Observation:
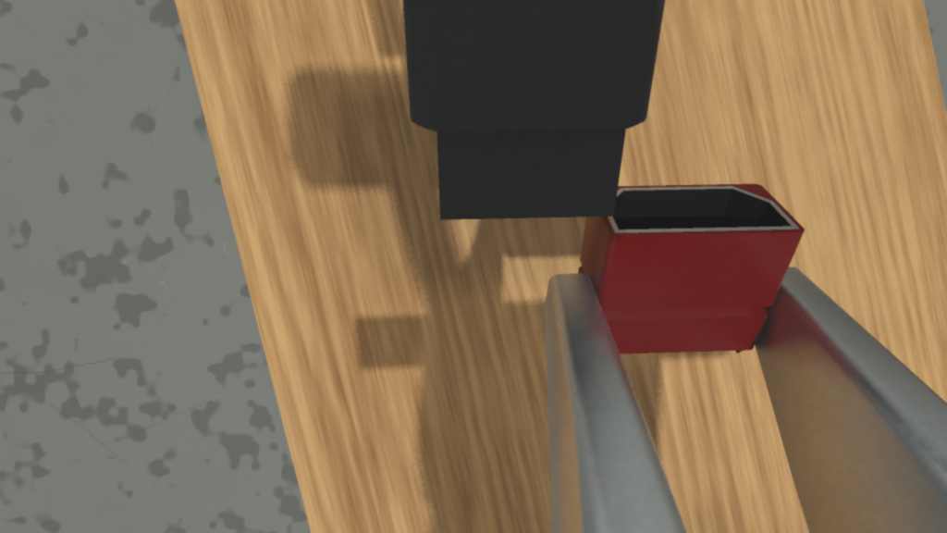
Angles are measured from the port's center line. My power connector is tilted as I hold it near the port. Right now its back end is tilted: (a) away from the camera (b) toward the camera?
a
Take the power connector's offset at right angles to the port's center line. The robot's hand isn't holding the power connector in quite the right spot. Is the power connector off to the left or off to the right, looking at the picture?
It's off to the left.
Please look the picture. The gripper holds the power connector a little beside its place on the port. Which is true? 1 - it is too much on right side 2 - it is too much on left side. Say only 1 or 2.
2
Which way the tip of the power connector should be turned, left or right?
It should be turned to the left.
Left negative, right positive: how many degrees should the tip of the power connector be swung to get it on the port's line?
-2°
